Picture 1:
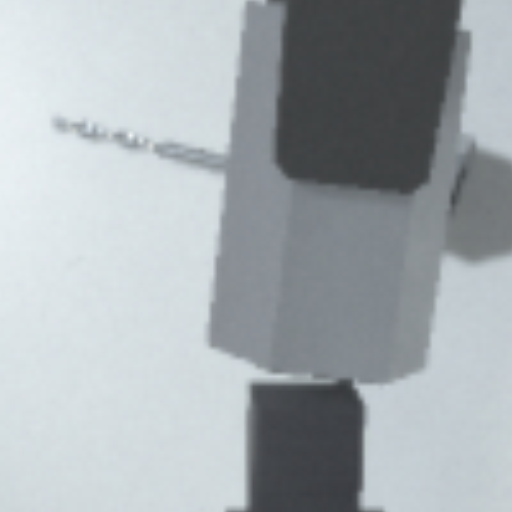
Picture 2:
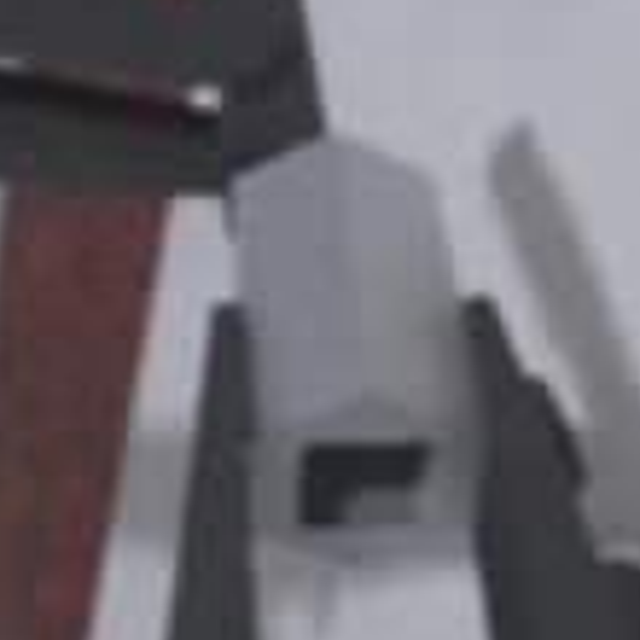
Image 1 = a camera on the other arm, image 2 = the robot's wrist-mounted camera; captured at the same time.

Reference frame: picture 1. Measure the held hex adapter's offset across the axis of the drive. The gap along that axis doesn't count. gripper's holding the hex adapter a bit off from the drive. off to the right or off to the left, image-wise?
to the right

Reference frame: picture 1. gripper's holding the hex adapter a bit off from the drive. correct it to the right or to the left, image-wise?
to the left

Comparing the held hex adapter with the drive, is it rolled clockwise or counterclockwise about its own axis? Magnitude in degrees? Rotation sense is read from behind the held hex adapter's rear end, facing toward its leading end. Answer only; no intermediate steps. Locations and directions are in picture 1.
clockwise, 0.2 degrees

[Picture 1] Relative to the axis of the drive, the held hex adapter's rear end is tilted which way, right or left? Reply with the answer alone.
right

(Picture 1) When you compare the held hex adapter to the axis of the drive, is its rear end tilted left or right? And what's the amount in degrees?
right, 6.2 degrees

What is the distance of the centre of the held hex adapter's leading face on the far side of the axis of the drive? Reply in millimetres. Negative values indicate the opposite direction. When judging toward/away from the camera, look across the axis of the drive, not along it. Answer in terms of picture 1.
6.2

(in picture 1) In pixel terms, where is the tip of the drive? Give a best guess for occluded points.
[304, 393]

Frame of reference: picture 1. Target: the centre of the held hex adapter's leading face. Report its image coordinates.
[317, 357]

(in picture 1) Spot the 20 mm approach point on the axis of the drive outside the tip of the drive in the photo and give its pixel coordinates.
[308, 221]

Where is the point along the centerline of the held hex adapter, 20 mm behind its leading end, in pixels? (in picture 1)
[338, 192]

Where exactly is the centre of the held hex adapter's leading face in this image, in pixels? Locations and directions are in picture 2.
[331, 220]

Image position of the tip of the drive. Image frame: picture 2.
[278, 194]

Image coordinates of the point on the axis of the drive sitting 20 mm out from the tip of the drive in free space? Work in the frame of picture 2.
[290, 293]

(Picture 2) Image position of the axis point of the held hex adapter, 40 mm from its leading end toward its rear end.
[363, 479]

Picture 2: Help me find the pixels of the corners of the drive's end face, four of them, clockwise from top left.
[224, 149], [333, 146], [330, 237], [225, 240]

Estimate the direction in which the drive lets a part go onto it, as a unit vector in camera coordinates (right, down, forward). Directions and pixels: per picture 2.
[-0.02, -0.59, 0.81]

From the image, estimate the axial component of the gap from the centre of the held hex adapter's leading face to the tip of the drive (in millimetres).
3.0 mm

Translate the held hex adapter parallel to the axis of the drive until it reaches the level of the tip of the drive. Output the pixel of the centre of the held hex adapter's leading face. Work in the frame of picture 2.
[329, 207]

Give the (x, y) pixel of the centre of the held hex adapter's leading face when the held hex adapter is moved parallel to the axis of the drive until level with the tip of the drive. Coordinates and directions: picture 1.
[316, 381]

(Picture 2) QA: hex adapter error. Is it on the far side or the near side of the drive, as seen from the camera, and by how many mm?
Far side, 2.8 mm
